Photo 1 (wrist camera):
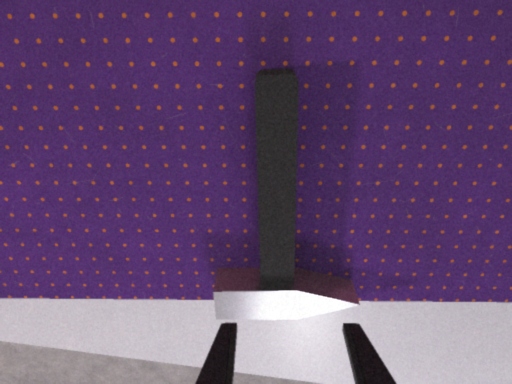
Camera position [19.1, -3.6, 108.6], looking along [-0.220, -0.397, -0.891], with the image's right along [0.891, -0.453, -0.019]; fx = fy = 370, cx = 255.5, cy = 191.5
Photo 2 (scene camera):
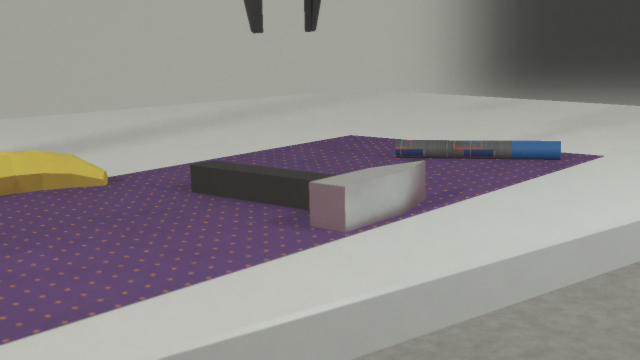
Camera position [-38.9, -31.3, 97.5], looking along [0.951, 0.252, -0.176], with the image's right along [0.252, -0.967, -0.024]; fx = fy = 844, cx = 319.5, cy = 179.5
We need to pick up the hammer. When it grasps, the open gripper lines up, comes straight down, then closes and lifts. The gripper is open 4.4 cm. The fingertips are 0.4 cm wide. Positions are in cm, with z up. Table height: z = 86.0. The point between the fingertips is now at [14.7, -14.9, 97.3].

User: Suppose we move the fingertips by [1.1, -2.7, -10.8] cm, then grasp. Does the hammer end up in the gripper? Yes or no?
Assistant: No
